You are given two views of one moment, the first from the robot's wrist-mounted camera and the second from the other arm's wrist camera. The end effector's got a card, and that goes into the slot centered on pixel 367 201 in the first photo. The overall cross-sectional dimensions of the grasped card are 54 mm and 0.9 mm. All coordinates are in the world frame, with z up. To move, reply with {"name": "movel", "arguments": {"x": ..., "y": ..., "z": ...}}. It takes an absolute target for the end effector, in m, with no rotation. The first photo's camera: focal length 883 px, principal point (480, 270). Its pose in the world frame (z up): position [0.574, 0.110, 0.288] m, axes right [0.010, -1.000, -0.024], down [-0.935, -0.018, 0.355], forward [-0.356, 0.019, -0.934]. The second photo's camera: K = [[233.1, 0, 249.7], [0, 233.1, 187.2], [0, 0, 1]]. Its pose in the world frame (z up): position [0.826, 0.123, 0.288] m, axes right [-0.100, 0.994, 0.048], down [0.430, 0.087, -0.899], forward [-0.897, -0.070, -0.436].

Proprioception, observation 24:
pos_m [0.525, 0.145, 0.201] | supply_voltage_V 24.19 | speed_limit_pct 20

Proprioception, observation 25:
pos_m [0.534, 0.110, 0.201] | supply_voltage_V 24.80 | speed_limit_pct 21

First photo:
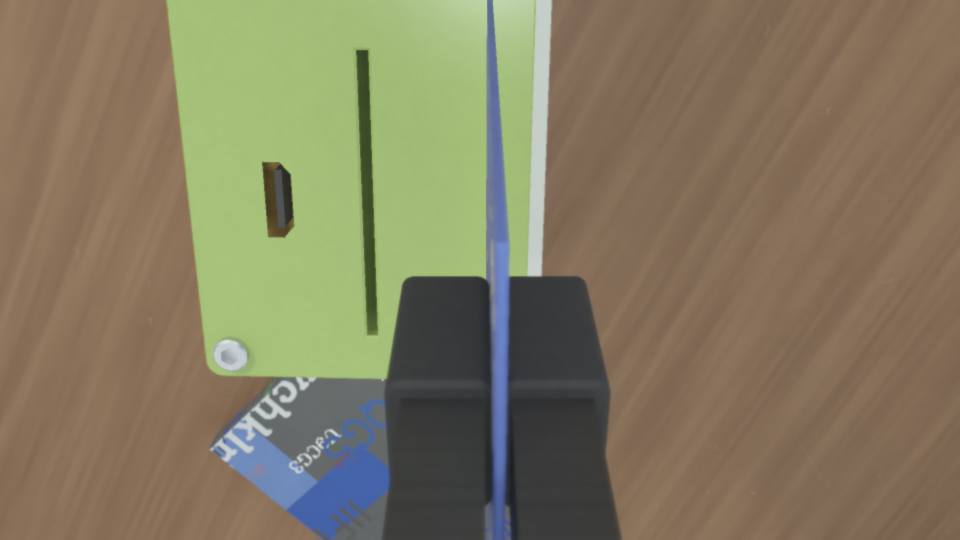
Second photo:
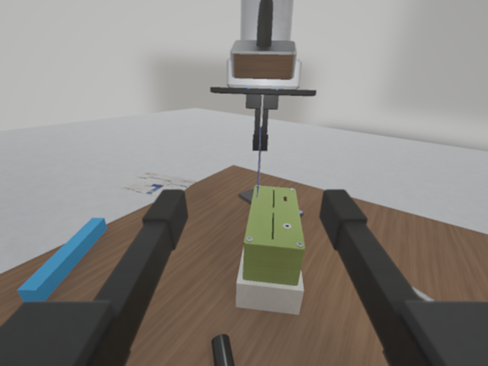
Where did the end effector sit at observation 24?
[0.525, 0.145, 0.201]
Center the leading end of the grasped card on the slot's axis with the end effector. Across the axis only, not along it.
{"name": "movel", "arguments": {"x": 0.523, "y": 0.133, "z": 0.201}}
